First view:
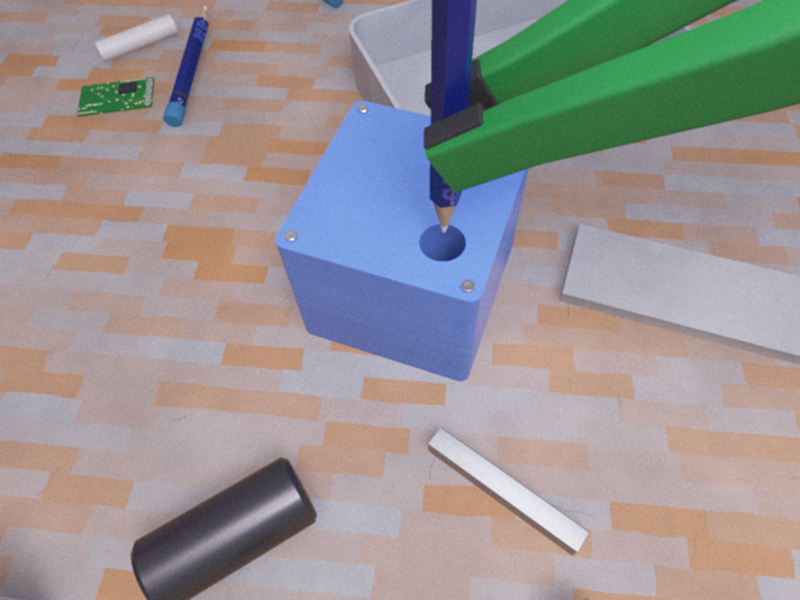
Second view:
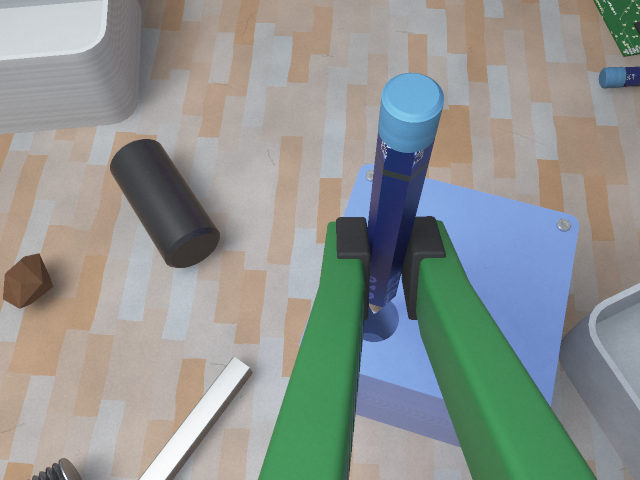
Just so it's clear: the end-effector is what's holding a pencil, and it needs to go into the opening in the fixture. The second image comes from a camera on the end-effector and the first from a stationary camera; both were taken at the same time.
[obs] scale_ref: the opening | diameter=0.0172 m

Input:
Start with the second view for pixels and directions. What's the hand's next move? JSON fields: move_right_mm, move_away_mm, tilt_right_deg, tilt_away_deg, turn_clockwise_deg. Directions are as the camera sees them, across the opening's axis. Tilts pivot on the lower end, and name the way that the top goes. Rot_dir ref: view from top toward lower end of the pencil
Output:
{"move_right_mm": 0.0, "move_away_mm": 0.3, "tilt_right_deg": 0, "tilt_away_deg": 0, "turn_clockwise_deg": 0}
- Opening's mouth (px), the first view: [442, 242]
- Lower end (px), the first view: [443, 231]
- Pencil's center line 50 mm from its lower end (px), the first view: [448, 122]
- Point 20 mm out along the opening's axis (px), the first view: [444, 206]
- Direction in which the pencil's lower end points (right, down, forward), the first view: [0.03, 0.52, 0.85]
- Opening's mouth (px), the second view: [373, 317]
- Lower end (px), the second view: [374, 312]
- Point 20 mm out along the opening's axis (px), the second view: [377, 296]
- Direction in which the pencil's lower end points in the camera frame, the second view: [0.01, 0.44, 0.90]
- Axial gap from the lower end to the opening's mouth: 6.6 mm
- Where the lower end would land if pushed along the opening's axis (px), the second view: [373, 318]
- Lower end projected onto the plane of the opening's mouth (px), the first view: [443, 242]
